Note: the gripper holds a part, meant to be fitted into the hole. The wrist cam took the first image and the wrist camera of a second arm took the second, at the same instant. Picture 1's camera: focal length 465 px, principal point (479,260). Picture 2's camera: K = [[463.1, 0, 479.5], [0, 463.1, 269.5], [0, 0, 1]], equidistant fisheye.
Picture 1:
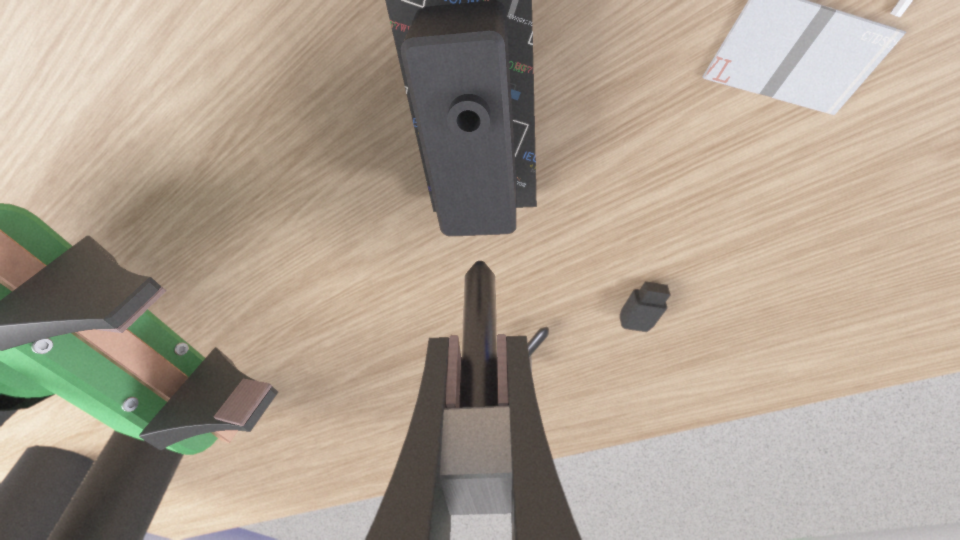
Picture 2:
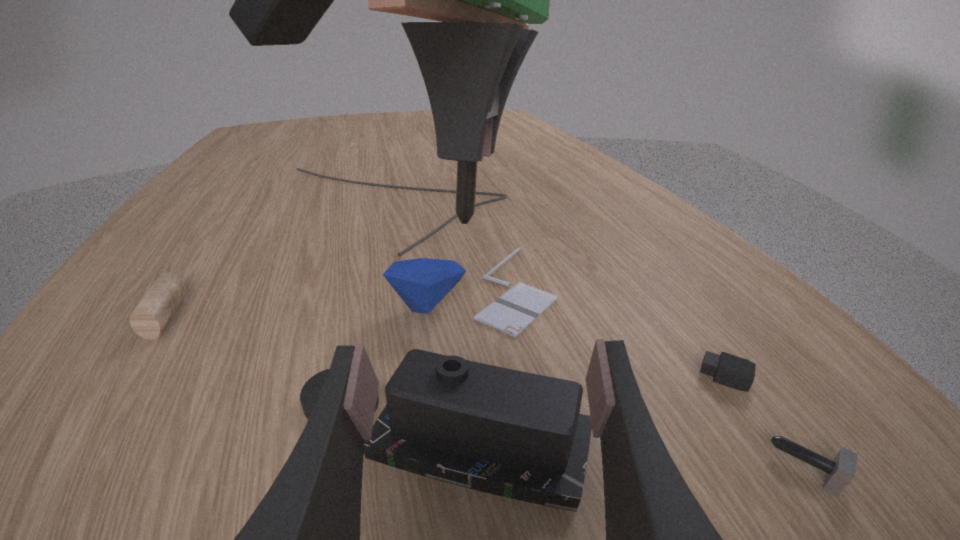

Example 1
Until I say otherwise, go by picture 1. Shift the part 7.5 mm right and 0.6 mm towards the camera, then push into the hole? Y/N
No. That move goes the wrong way. Tilt the part's back end 3 degrees left, pivoting on its tip. Shift the part 7.5 mm left and 0.6 mm towards the camera. Then guide it straight in.
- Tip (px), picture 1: (480,264)
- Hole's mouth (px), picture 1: (468,121)
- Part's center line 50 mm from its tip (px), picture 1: (478,485)
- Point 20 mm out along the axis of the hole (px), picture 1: (463,154)
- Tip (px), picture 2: (464,222)
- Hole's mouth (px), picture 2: (452,365)
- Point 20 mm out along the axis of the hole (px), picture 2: (452,329)
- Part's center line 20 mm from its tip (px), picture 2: (466,171)
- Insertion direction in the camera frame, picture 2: [-0.04, 0.87, 0.48]
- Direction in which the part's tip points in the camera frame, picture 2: [-0.05, 0.90, 0.44]
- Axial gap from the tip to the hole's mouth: 64.8 mm
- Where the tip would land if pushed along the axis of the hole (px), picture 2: (461,356)
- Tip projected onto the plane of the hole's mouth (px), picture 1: (490,125)

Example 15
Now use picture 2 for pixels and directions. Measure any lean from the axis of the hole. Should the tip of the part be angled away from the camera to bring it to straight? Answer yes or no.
yes

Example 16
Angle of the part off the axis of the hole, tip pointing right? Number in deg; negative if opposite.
-1

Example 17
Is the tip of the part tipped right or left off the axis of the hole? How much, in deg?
Left, 1 degree
